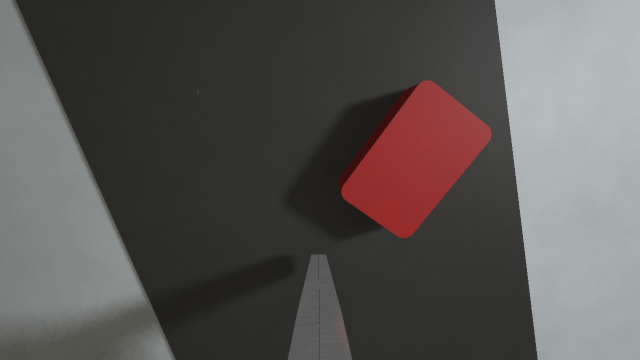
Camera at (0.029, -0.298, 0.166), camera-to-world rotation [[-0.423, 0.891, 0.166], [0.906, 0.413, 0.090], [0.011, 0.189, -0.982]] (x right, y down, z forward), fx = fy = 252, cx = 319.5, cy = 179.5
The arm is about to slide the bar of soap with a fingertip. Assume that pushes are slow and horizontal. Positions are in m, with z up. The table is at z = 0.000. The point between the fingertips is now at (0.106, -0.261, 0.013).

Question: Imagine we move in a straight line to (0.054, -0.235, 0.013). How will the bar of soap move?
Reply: It slides, and turns counterclockwise by about 10° (seen from above).

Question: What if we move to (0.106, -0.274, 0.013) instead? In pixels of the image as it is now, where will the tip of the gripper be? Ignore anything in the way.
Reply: (299, 255)
